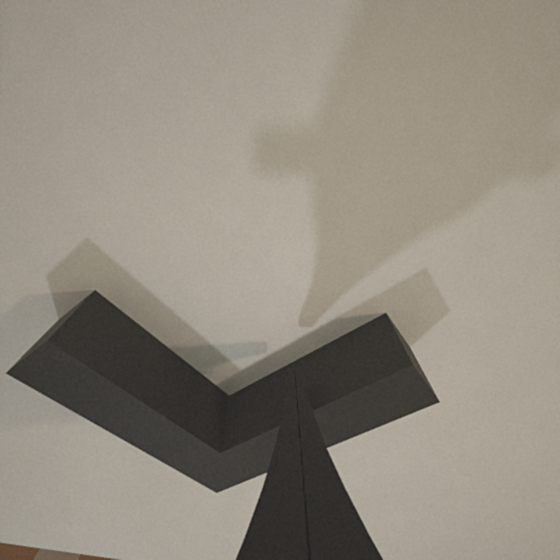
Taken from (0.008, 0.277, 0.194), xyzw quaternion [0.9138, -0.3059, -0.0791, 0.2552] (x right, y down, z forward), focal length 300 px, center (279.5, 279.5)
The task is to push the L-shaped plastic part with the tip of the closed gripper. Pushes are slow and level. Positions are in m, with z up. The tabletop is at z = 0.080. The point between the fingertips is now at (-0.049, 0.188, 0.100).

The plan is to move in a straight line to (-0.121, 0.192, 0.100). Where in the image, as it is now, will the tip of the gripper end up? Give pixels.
(177, 427)

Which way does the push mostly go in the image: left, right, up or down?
left

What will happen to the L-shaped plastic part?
It slides along with almost no turn.

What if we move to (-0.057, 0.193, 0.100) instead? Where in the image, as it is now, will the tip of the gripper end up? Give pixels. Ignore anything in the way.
(273, 374)
